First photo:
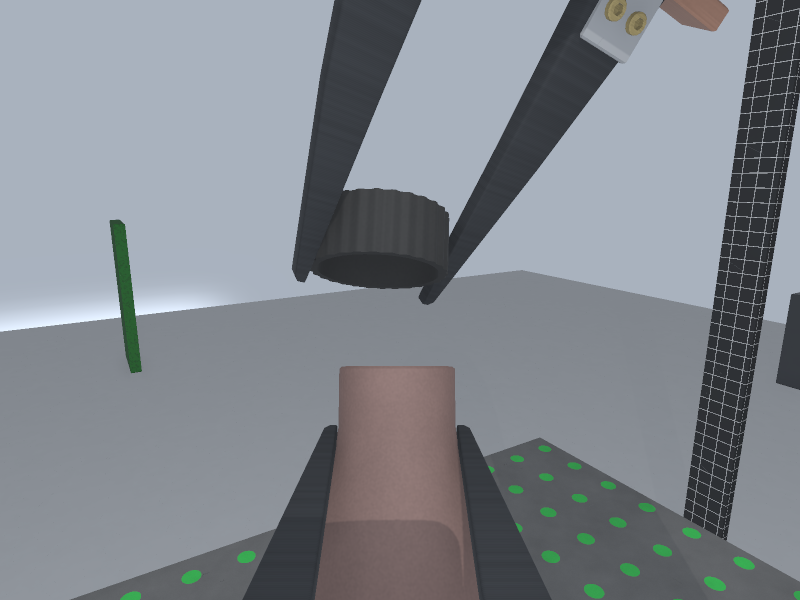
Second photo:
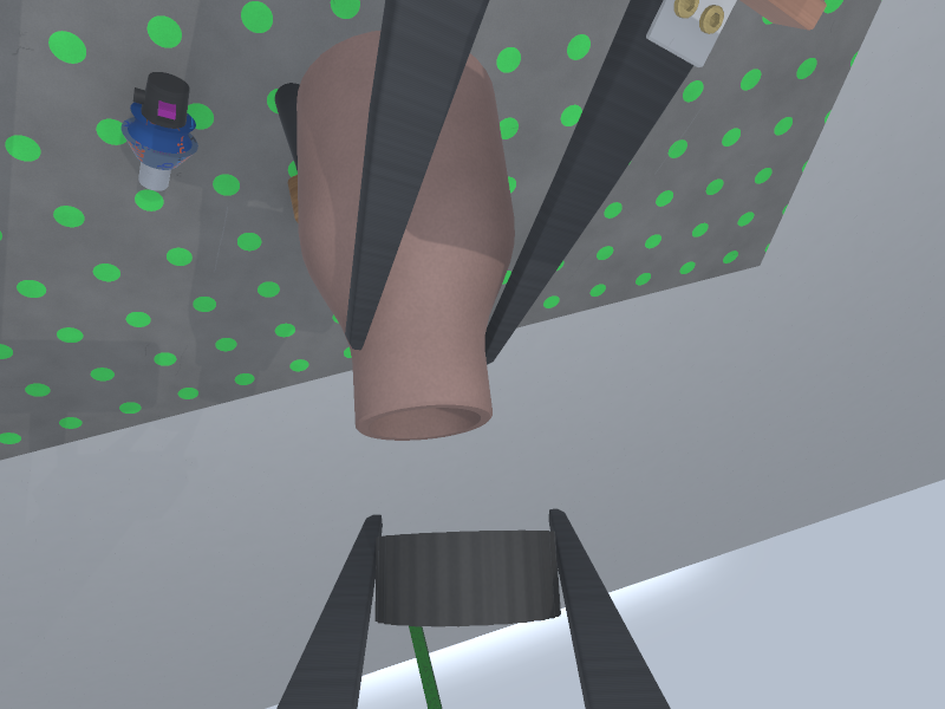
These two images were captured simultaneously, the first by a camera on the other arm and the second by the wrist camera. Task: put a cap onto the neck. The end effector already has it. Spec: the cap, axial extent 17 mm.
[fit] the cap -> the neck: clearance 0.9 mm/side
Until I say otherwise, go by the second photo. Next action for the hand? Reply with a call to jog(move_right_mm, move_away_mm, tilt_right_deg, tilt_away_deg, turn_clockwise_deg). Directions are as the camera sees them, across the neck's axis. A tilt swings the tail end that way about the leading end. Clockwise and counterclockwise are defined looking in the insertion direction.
jog(-6.9, 1.1, 4, -3, 0)

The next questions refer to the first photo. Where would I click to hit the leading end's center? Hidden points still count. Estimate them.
(378, 272)

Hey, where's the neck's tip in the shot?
(397, 366)

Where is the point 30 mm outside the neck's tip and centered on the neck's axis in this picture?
(397, 262)

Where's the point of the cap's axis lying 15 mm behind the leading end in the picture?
(380, 222)

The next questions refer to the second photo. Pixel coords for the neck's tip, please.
(425, 424)

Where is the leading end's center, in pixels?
(465, 534)

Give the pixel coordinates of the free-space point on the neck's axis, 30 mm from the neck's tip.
(436, 557)

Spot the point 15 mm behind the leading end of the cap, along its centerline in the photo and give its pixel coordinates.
(468, 608)

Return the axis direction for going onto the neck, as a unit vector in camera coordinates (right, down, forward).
[-0.11, -0.93, 0.35]

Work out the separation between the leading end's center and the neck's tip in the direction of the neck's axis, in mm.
26 mm

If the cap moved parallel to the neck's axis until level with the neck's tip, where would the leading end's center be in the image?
(454, 420)

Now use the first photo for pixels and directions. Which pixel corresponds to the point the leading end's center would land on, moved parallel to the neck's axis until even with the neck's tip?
(377, 366)

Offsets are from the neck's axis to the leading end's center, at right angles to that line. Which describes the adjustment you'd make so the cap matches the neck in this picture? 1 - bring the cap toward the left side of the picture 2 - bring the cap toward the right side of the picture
2
